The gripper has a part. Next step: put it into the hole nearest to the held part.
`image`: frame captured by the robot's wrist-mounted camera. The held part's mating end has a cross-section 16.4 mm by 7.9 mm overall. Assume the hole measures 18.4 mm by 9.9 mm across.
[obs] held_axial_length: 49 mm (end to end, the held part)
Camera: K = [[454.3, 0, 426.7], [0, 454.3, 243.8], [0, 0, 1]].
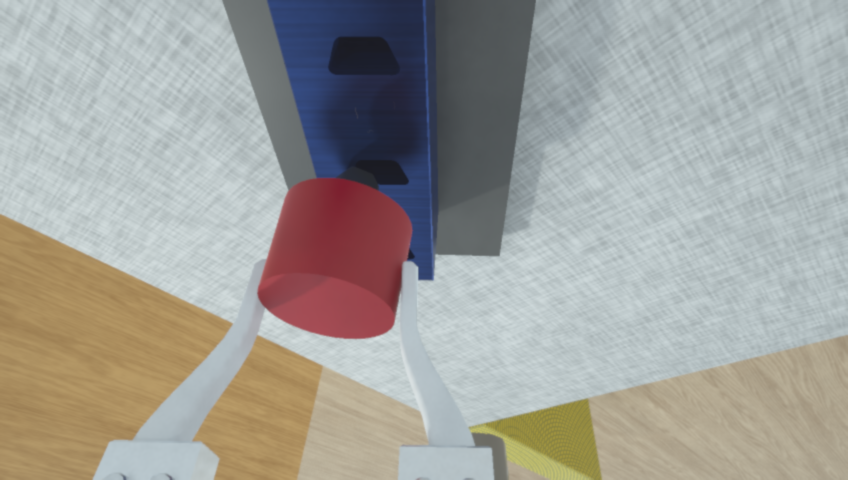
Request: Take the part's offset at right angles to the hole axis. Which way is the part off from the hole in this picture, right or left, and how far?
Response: Left, 5 mm
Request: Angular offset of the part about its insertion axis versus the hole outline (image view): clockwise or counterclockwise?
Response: clockwise
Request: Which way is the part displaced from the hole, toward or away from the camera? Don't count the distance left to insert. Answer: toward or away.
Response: away
